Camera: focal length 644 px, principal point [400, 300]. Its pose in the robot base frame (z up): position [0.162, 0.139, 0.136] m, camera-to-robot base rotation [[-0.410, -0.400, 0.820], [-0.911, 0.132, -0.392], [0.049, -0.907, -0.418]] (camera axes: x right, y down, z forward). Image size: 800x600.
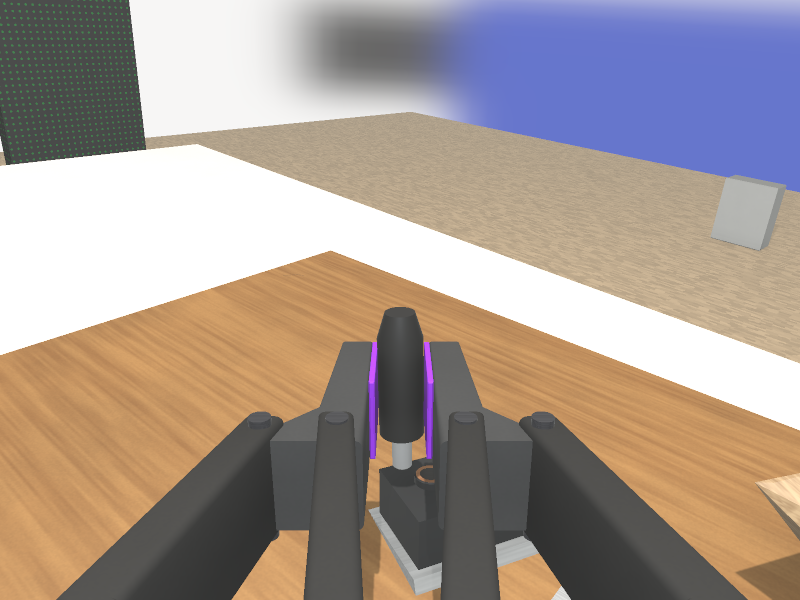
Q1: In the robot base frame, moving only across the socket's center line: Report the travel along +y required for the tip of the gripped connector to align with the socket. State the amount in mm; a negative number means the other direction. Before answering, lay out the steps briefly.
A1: Move right ≈ 7.8 mm, along [-0.44, -0.90, 0.05]
Move farther from the camera ≈ -1.3 mm, along [0.89, -0.44, -0.11]
y: 7.8 × -0.9 + -1.3 × -0.44 = -6.4 mm
Answer: -6.4
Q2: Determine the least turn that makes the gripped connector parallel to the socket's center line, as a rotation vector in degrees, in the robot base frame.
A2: [1, 0, 0]
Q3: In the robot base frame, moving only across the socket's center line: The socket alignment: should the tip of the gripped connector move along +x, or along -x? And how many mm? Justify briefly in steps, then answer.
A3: Move right ≈ 7.8 mm, along [-0.44, -0.90, 0.05]
Move farther from the camera ≈ -1.3 mm, along [0.89, -0.44, -0.11]
x: 7.8 × -0.44 + -1.3 × 0.89 = -4.6 mm
Answer: -x, 4.6 mm
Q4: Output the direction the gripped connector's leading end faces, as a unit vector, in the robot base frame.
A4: [-0.11, -0.02, -0.99]
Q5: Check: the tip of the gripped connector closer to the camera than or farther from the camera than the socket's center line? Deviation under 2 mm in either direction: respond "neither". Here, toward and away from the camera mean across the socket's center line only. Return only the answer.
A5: neither
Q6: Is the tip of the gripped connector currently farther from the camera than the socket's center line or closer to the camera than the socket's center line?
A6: Farther
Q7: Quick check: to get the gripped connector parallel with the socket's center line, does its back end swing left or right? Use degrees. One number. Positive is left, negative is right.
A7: -1
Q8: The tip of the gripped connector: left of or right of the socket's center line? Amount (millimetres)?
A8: Left, 7.8 mm
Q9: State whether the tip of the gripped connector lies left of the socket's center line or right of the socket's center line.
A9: Left
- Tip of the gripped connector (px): [402, 466]
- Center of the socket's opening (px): [430, 473]
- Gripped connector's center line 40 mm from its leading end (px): [400, 332]
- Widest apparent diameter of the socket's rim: 21 px
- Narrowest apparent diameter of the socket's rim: 12 px
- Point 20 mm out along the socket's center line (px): [431, 409]
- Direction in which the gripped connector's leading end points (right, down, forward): [0.02, 0.94, 0.33]
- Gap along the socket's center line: 1.5 mm
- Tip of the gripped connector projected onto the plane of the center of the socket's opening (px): [402, 470]
